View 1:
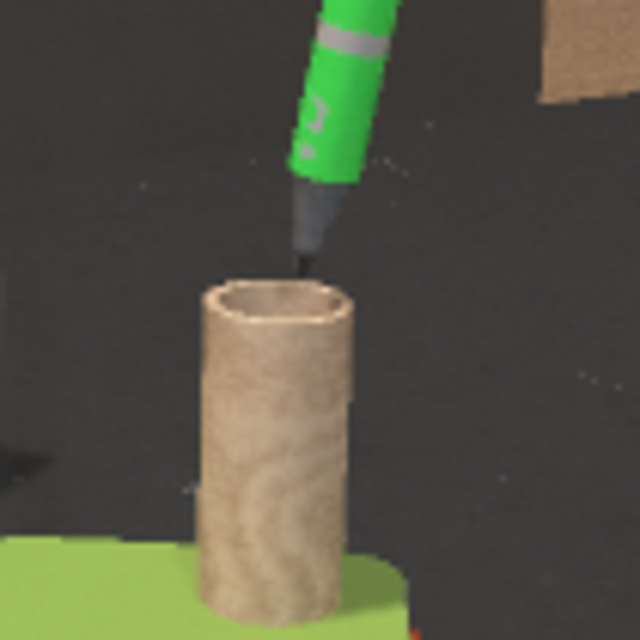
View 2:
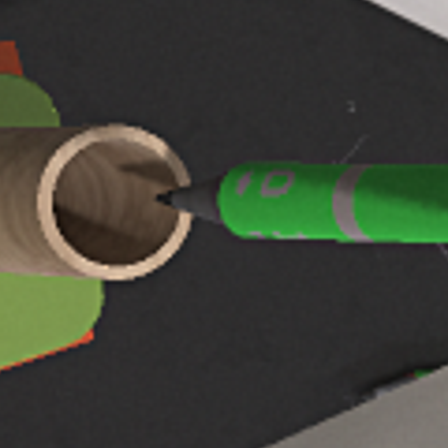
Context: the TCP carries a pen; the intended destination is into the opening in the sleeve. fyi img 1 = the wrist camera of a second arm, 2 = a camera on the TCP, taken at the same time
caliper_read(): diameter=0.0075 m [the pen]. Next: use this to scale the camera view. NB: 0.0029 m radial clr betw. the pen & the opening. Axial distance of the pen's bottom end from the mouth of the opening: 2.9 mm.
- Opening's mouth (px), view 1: (278, 301)
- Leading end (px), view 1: (301, 276)
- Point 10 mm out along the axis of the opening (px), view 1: (281, 211)
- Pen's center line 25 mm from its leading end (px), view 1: (349, 53)
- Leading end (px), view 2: (157, 198)
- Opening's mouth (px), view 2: (119, 202)
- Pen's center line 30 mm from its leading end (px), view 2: (396, 202)
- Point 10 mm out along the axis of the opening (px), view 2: (179, 203)
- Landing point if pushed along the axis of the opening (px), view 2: (140, 197)
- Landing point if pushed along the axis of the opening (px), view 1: (300, 302)

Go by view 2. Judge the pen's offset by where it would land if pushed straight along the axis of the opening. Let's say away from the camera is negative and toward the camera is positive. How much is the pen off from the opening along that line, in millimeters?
-2 mm

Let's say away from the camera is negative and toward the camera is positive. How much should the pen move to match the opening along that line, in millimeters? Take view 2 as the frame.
+2 mm

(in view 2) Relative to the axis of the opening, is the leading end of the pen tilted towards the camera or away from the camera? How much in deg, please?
Towards, 10°

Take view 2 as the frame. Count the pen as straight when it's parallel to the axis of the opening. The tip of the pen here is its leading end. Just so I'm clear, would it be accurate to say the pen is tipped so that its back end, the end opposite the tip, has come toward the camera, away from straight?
No

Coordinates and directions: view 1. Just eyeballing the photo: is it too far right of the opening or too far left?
It's too far right.

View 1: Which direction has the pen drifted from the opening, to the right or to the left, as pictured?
It has drifted to the right.
